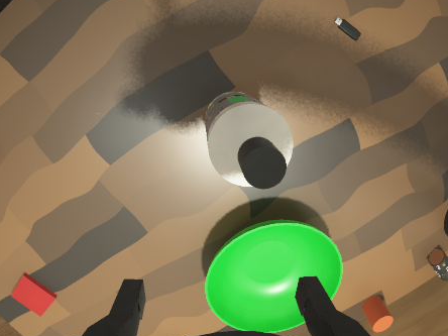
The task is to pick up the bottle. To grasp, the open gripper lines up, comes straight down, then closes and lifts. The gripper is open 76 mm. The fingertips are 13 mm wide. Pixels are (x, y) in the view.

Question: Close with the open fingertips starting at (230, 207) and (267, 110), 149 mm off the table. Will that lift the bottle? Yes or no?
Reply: Yes
